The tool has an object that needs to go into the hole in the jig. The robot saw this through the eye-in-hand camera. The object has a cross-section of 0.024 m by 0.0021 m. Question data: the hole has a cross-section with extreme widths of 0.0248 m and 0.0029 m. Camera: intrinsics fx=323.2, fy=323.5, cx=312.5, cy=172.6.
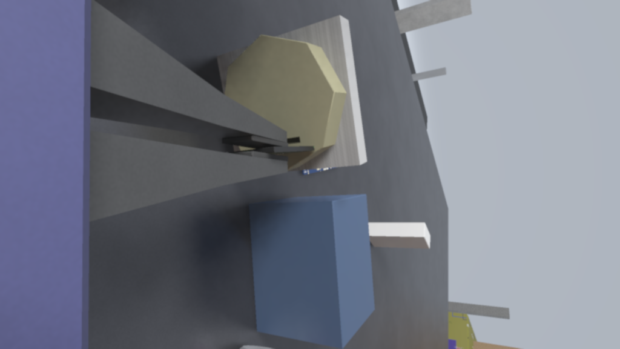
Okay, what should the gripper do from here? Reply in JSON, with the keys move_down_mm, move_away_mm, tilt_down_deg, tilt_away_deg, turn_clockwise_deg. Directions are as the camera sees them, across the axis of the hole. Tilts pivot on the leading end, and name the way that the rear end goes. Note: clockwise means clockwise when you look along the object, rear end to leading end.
{"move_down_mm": -5.1, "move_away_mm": 7.0, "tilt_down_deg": 6, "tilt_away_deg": 1, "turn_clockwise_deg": -1}
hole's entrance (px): [278, 142]
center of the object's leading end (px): [292, 150]
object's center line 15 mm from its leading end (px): [274, 151]
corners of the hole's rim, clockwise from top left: [257, 142], [299, 136], [300, 142], [258, 148]
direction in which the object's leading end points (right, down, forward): [0.47, -0.08, 0.88]
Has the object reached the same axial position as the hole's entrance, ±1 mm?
yes
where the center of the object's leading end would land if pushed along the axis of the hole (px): [292, 150]
